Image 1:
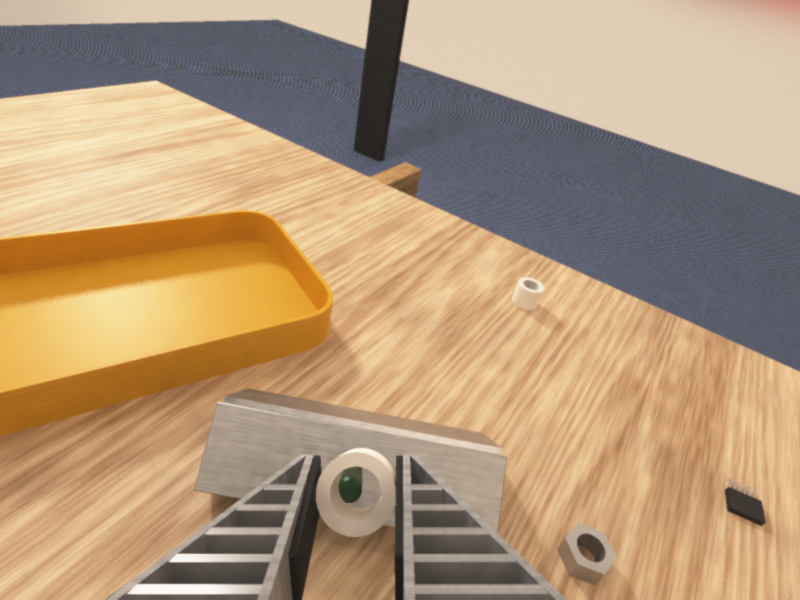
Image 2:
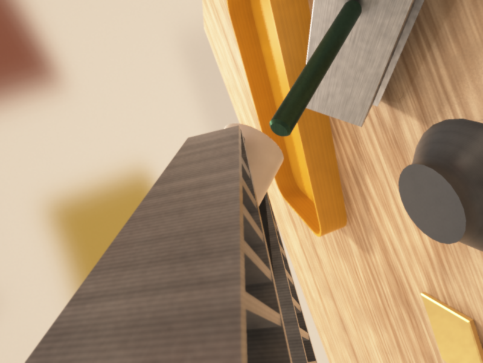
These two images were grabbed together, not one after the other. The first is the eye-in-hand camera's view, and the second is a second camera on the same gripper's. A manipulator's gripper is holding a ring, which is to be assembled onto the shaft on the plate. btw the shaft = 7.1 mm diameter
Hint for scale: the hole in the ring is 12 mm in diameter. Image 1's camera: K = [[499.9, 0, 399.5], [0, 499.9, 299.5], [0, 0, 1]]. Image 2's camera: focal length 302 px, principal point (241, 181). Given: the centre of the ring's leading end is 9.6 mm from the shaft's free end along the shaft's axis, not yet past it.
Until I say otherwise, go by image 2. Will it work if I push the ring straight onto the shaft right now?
Not yet. Tilt the ring's back end 4° to the near side, pivoting on its leading end. Move the ring 4 mm right. Then guide it straight on.
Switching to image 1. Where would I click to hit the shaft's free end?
(349, 490)
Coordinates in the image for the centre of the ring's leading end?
(361, 484)
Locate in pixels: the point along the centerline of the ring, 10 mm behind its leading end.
(357, 490)
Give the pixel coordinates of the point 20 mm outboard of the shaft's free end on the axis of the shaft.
(347, 501)
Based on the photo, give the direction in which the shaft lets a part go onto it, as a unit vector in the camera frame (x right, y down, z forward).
[-0.07, 0.23, 0.97]
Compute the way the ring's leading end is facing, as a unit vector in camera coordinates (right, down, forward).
[0.00, 0.23, 0.97]
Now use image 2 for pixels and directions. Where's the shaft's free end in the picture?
(278, 130)
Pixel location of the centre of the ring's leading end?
(253, 145)
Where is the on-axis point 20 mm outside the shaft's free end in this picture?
(246, 183)
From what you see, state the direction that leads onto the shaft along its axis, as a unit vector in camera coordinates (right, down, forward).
[0.49, -0.79, 0.38]
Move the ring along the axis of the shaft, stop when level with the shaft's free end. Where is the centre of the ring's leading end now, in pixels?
(269, 120)
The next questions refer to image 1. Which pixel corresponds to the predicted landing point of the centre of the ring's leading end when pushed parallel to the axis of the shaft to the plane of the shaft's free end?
(361, 480)
